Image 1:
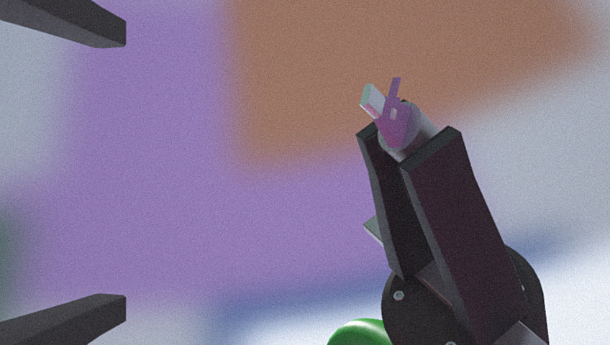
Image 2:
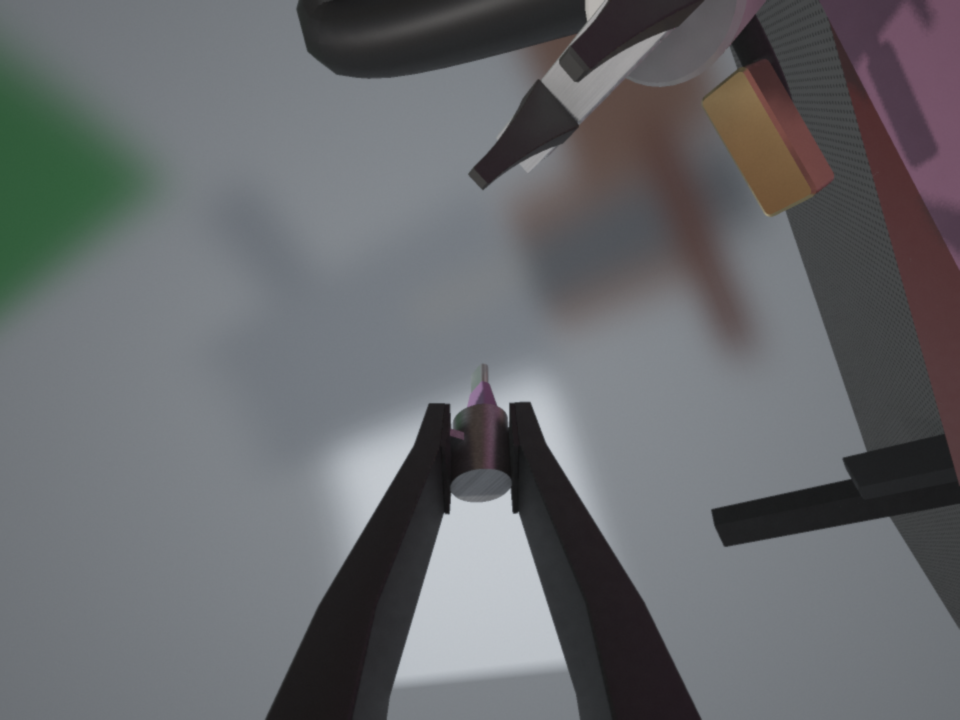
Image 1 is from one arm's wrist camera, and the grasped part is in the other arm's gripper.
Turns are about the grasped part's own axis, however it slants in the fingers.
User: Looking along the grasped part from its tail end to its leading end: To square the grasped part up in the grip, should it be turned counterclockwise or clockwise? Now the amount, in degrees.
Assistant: 31° counterclockwise
